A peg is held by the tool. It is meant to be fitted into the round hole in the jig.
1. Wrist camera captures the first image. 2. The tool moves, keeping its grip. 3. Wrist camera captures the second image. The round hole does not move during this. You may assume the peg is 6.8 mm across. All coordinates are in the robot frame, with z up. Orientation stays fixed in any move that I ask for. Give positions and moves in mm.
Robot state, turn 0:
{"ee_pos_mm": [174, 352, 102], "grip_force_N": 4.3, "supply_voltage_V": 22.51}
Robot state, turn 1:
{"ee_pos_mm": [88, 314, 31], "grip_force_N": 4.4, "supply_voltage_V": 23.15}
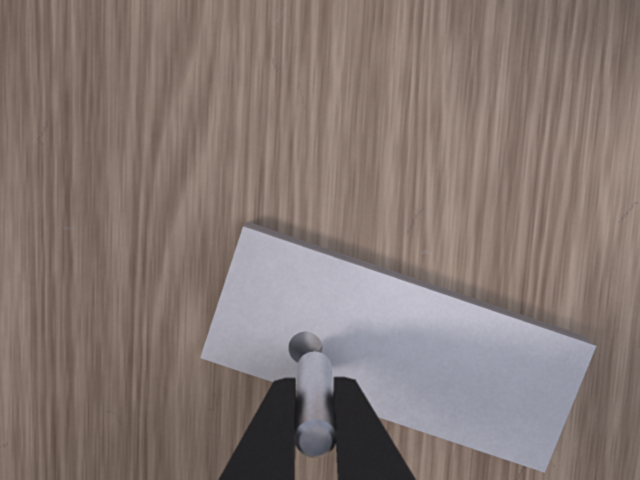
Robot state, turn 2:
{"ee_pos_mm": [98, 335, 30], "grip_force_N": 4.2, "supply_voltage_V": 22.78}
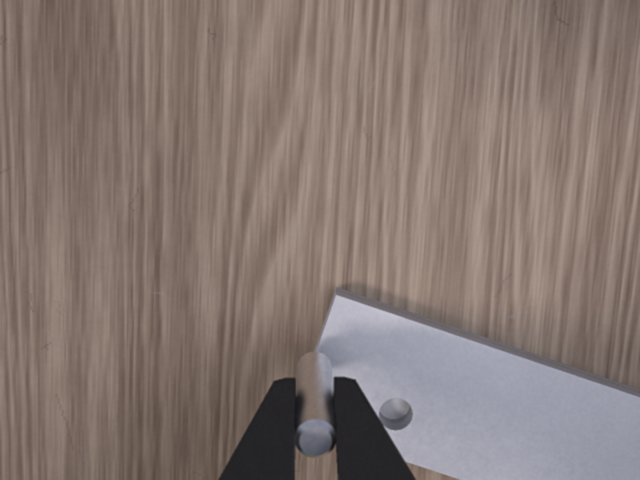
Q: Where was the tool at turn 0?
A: [174, 352, 102]
